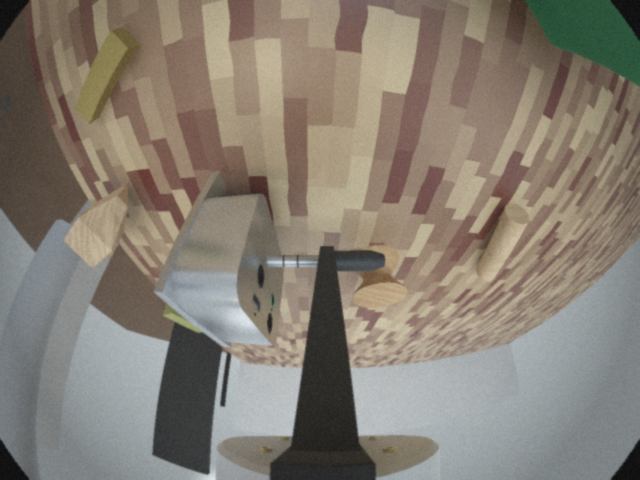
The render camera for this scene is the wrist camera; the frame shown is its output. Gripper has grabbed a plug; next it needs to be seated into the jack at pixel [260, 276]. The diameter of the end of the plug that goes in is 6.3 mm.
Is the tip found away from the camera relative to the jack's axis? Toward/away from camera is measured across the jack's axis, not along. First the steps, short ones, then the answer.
Tip at (266, 260), jack at (260, 276)
Gap along the axis ≈ 1.7 mm
Pushed straight in, it lands at (263, 260)
Its miss has a component of 3.0 px away from the camera
Scale that way ≈ 0.54 px/mm
Offset = 3.0 / 0.54 = 5.6 mm
So: yes
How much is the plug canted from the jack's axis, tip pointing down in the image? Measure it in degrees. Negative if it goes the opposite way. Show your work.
Tip at (266, 260)
50 mm back along its center line: (358, 260)
If it were straight, that would be at (359, 259)
The difference has a component of 1.4 px down in the image
At about 1.86 px/mm, that's 1.4 / 1.86 = 0.8 mm
Its back end leans asin(0.8 / 50) = 1° that way, so its tip points up in the image
So: -1
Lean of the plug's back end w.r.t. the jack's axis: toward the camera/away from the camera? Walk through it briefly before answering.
If it were straight, the plug would be seen about 74° from end-on
It's seen about 79° from end-on
Its back end leans 79 - 74 = 5° away from the camera, so its tip points toward the camera
So: away
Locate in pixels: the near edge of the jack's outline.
(258, 276)
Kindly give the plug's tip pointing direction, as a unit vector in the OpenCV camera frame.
[-1.00, 0.00, -0.04]
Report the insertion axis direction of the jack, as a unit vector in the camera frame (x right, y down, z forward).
[-1.00, 0.03, 0.04]
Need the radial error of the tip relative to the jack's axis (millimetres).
10.0 mm
